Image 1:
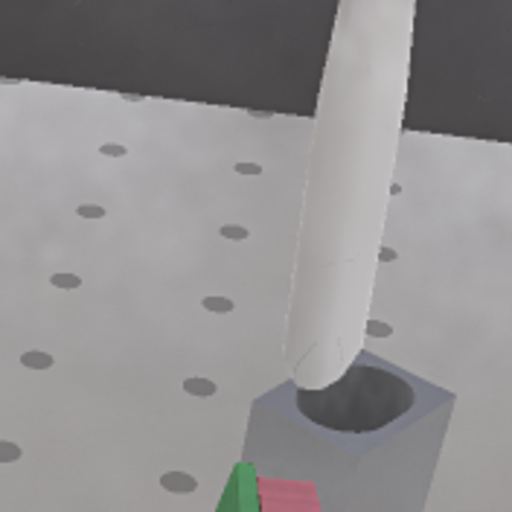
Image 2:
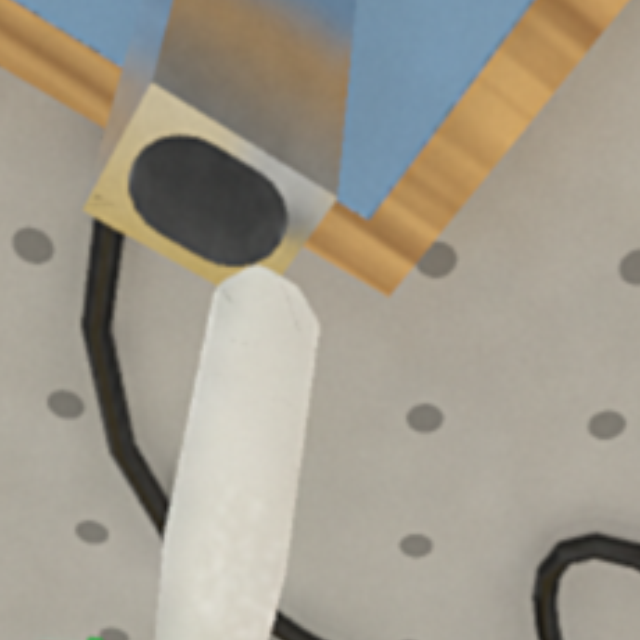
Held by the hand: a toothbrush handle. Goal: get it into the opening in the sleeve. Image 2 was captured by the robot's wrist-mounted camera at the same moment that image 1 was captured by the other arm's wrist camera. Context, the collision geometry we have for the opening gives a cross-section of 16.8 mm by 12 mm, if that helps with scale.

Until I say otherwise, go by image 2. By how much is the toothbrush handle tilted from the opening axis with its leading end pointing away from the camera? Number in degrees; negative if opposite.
-3
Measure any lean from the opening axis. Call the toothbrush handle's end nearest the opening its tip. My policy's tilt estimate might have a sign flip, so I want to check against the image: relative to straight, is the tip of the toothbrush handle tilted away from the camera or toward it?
The tip is tilted toward the camera.
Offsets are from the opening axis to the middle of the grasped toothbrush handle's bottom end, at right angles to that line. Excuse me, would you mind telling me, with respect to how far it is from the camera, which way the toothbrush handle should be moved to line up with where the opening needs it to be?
Nearer the camera
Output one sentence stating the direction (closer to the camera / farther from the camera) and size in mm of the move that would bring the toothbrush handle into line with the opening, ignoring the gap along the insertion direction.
Move it 3.9 mm closer to the camera.
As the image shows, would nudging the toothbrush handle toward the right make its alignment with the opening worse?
Yes
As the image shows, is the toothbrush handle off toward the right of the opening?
Yes
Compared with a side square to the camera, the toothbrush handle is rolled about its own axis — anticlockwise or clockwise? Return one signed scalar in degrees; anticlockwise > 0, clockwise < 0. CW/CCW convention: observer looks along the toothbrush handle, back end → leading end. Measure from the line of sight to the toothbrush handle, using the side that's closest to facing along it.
-23
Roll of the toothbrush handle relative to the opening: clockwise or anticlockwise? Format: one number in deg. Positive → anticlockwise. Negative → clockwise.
-1
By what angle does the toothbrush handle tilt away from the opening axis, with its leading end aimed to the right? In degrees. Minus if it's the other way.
1
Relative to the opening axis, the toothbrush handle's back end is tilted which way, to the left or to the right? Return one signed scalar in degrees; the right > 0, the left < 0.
-1
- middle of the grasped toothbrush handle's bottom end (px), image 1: [317, 377]
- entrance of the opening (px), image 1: [355, 397]
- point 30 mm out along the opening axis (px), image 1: [408, 182]
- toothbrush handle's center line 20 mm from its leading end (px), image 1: [341, 227]
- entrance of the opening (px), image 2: [208, 203]
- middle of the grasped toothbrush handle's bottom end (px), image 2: [271, 289]
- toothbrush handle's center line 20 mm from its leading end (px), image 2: [247, 429]
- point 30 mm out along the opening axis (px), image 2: [171, 399]
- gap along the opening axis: 6.3 mm
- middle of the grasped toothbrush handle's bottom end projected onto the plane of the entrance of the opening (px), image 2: [276, 252]
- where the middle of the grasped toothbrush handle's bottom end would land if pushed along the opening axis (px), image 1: [308, 419]
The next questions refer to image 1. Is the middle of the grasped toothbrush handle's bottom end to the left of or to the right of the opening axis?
left
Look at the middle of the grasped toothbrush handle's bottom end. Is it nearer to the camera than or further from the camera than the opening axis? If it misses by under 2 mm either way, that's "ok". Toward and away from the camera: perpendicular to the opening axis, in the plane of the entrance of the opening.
nearer
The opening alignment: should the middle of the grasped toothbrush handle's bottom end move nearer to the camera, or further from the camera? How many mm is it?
7.0 mm further
